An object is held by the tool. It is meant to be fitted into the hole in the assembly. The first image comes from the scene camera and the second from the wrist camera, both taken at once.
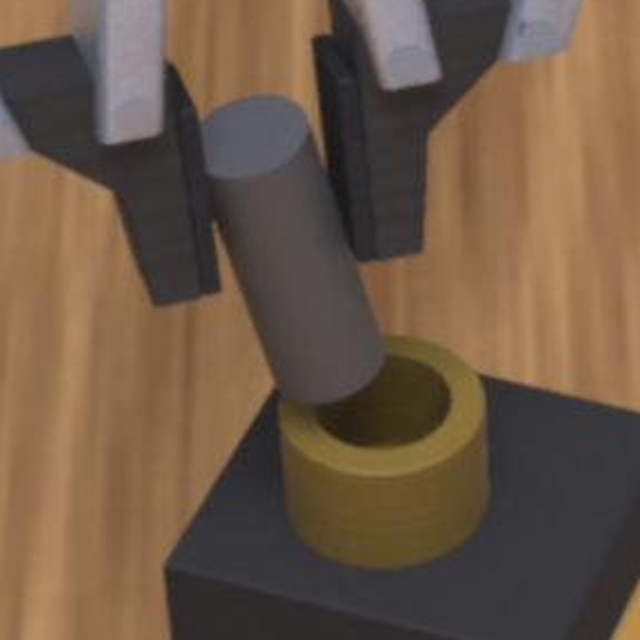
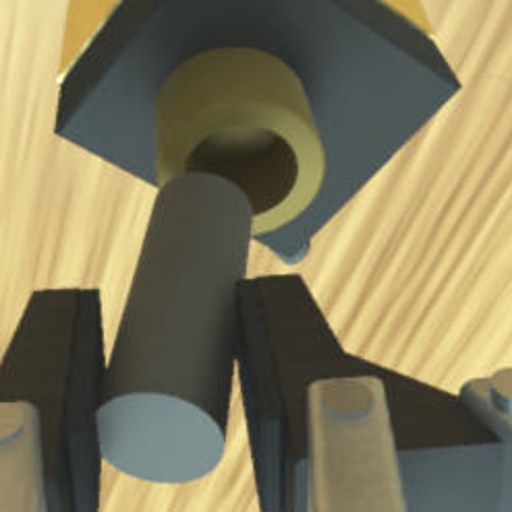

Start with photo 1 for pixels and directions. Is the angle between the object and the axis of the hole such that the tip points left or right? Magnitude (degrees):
right, 11.2°

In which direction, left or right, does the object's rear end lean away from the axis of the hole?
left

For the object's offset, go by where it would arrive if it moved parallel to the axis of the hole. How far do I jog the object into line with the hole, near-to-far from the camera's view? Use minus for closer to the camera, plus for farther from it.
+1.4 mm

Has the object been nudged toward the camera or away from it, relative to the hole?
Toward it

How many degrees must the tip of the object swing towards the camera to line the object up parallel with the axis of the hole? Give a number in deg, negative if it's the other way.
+1.7

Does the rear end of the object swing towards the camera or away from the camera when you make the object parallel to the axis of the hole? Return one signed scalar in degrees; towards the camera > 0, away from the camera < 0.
-1.7

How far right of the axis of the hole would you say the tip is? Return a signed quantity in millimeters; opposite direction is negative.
-5.9

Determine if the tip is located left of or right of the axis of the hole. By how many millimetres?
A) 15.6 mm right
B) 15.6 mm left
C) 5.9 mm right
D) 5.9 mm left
D

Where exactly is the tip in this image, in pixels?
[328, 360]

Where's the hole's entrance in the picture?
[382, 401]

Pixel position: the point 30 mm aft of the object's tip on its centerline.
[262, 174]

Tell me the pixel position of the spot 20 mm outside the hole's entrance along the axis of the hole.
[374, 274]

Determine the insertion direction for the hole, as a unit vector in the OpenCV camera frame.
[-0.06, 0.75, 0.66]

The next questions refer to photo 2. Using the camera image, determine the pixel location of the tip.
[203, 213]

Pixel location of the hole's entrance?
[241, 173]

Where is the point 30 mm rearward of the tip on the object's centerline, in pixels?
[166, 392]

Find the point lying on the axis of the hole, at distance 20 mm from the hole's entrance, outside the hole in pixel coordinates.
[258, 270]

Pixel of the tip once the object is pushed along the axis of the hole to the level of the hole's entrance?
[199, 176]

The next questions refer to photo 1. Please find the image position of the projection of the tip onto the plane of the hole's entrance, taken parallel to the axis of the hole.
[332, 413]

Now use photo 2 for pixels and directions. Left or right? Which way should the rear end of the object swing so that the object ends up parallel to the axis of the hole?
right

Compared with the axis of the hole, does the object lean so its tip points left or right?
right
